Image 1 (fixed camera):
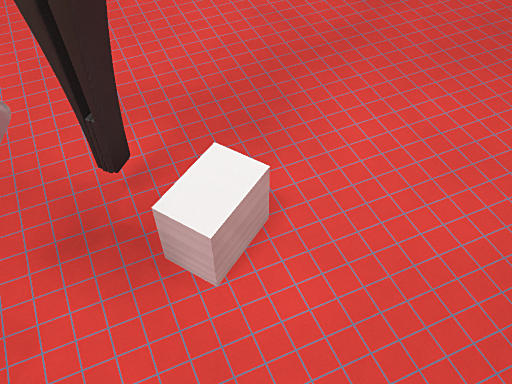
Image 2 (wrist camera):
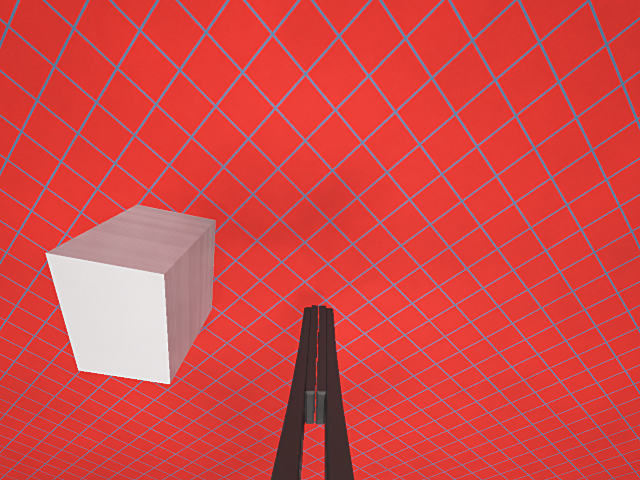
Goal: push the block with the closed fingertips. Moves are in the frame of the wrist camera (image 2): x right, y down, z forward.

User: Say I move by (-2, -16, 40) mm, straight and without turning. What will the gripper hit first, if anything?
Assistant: The table
